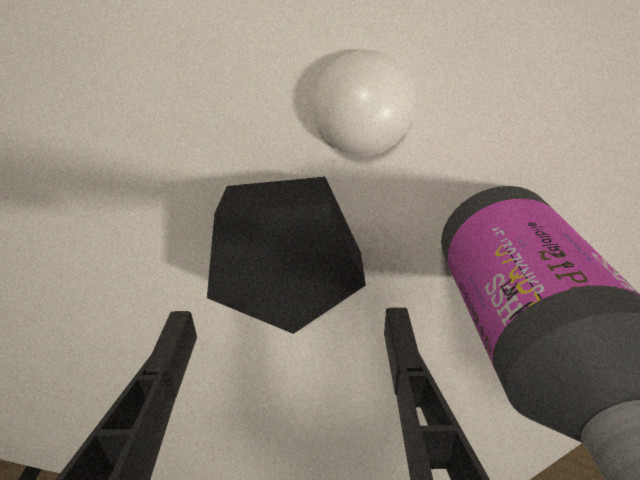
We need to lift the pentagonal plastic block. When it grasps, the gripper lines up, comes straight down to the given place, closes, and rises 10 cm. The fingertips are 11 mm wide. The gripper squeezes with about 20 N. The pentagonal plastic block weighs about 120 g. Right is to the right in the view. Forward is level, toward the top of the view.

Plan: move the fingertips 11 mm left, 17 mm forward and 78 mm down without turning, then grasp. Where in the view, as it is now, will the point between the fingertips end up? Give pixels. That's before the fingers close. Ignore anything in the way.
(276, 186)

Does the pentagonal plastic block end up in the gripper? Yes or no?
Yes

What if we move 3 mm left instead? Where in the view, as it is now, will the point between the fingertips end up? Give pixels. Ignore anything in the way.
(281, 322)

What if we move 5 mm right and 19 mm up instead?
(300, 364)

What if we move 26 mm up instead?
(283, 383)

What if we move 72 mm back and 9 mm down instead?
(296, 423)
